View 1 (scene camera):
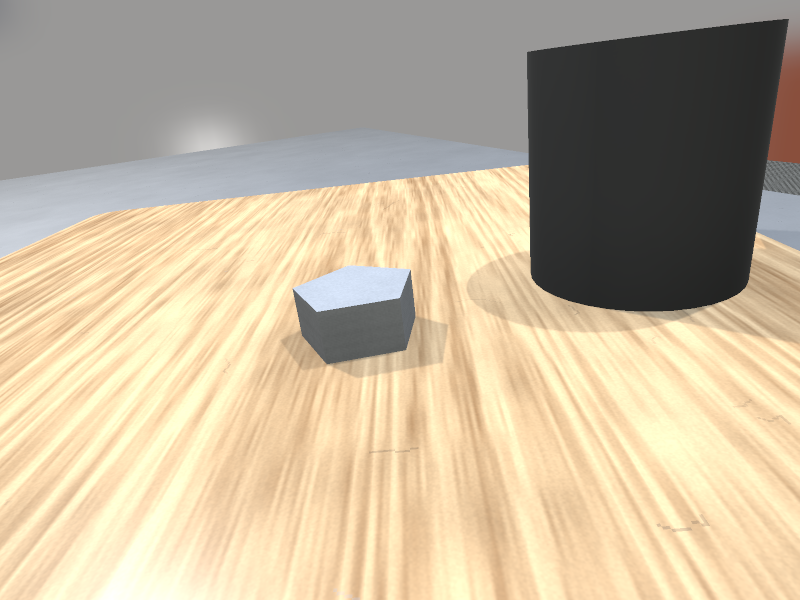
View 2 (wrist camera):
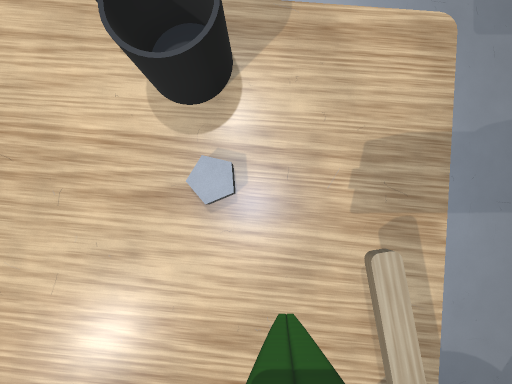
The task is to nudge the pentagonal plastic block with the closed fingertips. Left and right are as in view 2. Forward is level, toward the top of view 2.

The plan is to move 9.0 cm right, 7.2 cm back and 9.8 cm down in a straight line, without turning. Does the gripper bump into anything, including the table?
Yes.
